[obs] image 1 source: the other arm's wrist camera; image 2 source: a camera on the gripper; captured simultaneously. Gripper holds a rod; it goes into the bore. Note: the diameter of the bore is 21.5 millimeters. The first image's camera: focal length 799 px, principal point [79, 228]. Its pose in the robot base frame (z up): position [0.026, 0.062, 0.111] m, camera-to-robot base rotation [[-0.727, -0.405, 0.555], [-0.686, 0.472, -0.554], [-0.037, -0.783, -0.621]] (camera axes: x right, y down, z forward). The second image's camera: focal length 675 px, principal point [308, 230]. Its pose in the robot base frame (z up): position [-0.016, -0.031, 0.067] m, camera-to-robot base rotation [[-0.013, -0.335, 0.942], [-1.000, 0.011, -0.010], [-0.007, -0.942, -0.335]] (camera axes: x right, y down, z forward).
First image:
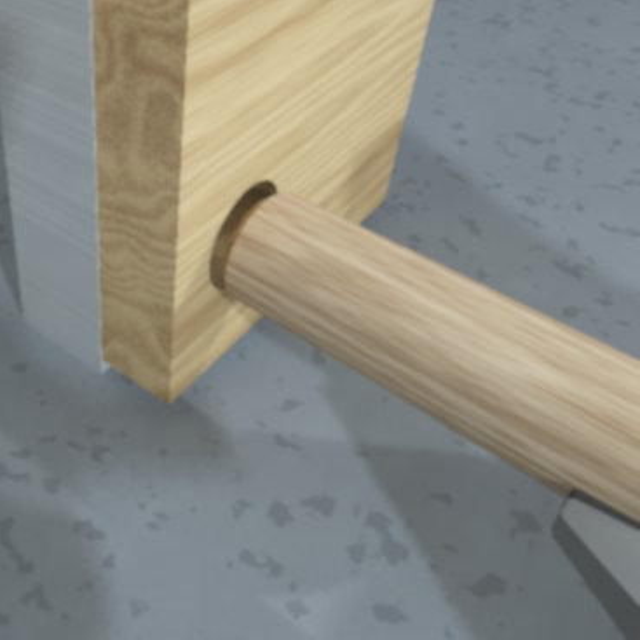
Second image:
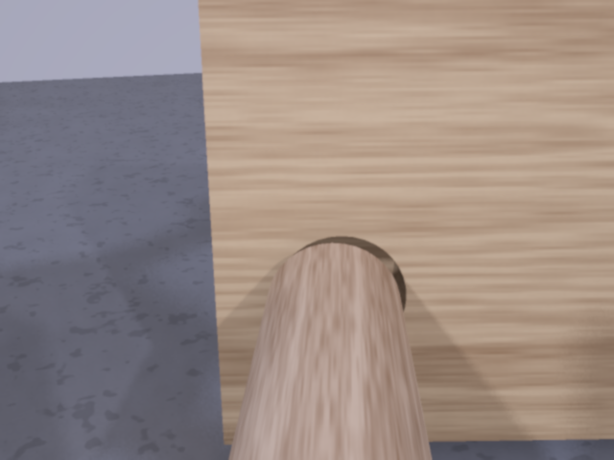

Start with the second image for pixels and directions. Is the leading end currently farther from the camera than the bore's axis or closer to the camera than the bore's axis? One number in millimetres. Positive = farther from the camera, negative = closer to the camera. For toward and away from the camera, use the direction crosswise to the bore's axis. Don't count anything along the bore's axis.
-1
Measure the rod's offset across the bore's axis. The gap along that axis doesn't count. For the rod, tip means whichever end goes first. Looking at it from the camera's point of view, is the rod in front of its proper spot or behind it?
front
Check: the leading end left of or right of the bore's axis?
left
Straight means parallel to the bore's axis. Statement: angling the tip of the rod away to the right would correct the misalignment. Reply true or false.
false
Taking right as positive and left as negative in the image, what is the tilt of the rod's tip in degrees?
3°
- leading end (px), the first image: [253, 240]
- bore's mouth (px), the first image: [244, 235]
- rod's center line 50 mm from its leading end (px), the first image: [546, 399]
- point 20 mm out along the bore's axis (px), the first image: [346, 285]
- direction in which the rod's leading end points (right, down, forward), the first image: [-0.69, -0.43, 0.58]
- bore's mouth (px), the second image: [340, 298]
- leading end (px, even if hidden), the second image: [333, 299]
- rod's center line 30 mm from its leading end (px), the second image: [331, 411]
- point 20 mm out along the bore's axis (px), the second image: [348, 361]
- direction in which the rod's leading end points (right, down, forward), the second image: [0.04, -0.34, 0.94]
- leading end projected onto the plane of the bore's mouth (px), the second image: [332, 292]
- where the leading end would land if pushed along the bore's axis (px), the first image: [241, 234]
